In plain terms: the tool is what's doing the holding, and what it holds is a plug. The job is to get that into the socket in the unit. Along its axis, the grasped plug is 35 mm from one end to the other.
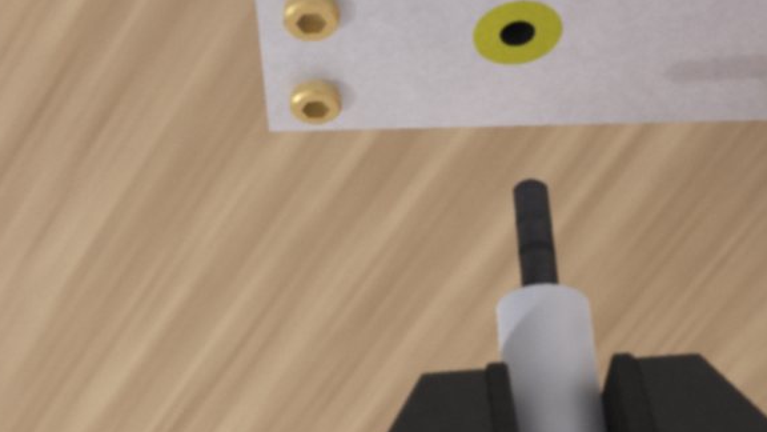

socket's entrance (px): (517, 33)
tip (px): (529, 185)
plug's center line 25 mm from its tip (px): (554, 420)
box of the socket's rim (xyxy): [499, 20, 535, 46]
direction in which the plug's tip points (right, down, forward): [0.03, -0.78, 0.62]
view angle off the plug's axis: 54°
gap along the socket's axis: 14.2 mm
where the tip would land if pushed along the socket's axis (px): (512, 82)
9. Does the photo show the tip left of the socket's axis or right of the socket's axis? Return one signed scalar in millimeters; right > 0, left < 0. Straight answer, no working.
-1.4
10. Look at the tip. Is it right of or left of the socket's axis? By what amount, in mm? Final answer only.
left, 1.4 mm
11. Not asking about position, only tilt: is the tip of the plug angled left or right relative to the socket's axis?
right
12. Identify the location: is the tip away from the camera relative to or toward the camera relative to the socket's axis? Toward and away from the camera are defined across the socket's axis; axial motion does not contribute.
away
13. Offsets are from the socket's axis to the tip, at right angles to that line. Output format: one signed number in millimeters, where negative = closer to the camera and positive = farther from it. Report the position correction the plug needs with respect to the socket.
-7.4
